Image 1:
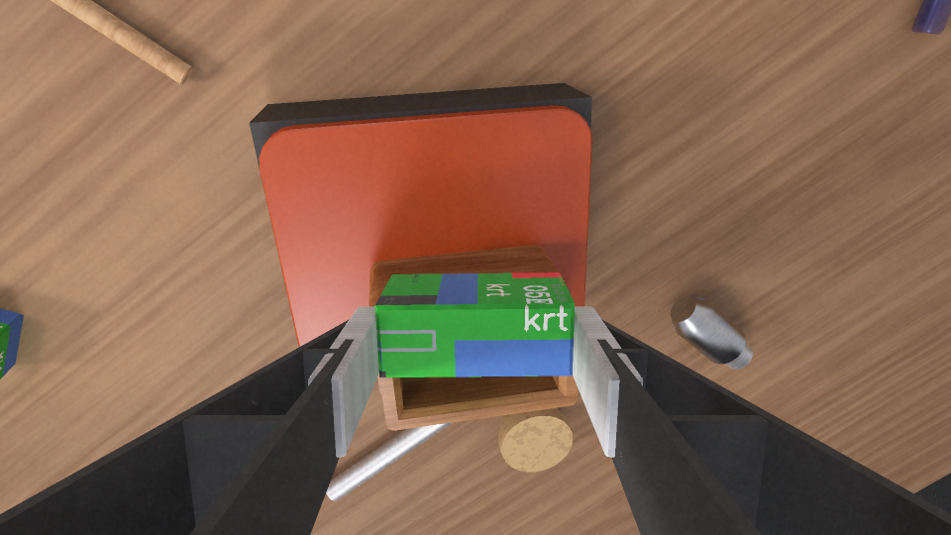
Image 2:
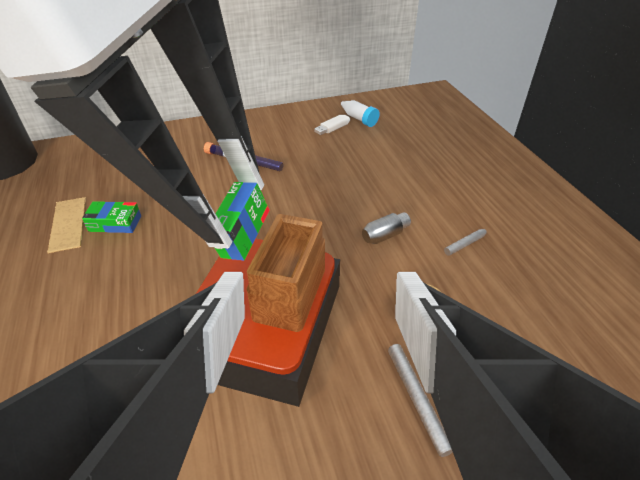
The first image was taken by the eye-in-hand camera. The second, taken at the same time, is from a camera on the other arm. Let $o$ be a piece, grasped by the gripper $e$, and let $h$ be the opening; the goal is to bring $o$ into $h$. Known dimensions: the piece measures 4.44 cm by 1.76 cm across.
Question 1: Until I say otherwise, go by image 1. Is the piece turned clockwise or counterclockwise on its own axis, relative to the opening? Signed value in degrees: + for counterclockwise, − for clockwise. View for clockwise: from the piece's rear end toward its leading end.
-3
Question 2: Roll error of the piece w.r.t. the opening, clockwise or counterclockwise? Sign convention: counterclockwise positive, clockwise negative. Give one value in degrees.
-3
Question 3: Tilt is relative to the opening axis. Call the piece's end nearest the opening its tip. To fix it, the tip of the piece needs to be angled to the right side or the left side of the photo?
It needs to be angled to the left side.
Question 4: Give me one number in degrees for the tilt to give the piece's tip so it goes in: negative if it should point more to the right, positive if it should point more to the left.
+6°
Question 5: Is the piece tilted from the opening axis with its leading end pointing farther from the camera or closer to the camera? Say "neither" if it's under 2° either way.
farther
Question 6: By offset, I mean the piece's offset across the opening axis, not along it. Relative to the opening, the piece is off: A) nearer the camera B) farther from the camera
A
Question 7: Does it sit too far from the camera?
No.
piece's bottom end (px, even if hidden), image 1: (476, 303)
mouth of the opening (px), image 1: (482, 374)
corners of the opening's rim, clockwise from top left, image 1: (396, 354), (561, 333), (560, 393), (404, 414)
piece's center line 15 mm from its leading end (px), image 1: (475, 323)
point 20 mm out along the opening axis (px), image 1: (493, 419)
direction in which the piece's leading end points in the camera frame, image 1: [0.01, -0.26, 0.97]
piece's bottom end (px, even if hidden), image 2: (246, 234)
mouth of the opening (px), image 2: (286, 245)
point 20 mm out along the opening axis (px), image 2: (284, 223)
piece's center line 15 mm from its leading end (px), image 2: (238, 218)
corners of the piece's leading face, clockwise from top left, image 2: (248, 210), (268, 211), (244, 260), (223, 257)
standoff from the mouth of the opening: 5.0 mm
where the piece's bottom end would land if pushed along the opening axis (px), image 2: (247, 239)
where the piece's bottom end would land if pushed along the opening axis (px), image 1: (473, 295)
